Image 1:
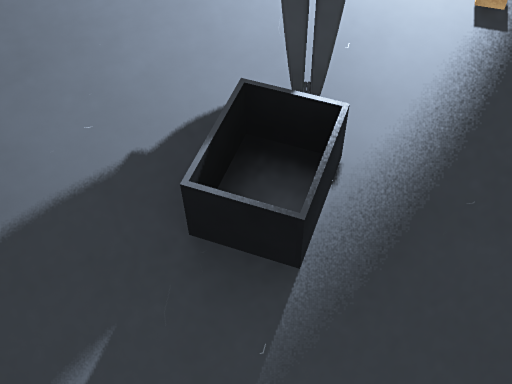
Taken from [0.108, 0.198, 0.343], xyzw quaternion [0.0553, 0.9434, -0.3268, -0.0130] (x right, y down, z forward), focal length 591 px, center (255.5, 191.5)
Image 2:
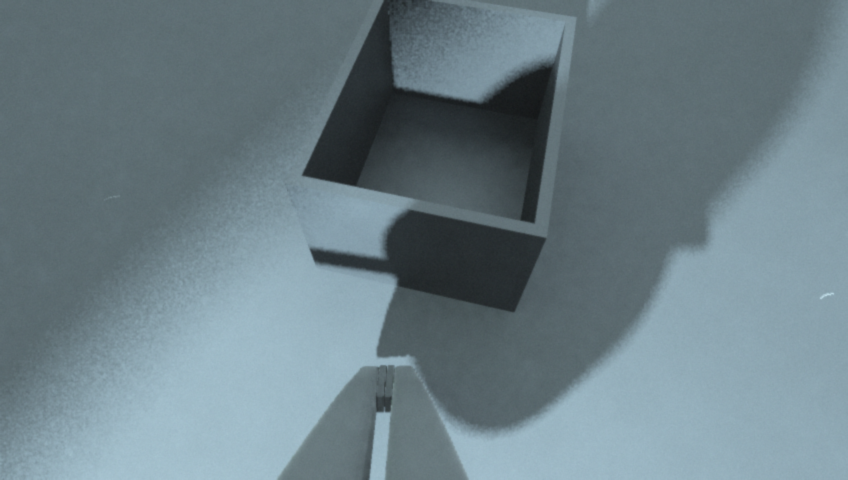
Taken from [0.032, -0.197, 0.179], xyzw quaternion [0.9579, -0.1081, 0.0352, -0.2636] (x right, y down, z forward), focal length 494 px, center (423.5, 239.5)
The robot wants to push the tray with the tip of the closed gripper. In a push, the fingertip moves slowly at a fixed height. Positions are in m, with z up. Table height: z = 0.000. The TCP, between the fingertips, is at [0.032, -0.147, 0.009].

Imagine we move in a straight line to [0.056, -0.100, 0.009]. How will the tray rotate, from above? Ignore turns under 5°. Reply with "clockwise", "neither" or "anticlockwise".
neither
